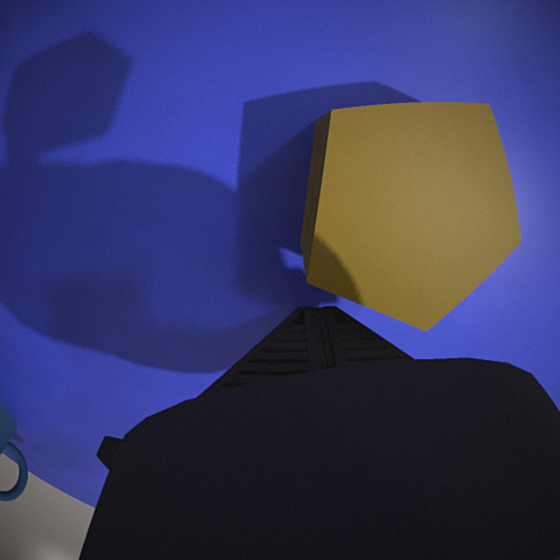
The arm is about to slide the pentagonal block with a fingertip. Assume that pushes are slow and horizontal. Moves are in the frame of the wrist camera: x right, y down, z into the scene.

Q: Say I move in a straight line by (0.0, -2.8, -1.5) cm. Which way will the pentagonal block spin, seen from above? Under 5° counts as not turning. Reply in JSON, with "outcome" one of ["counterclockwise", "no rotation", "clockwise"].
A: {"outcome": "clockwise"}
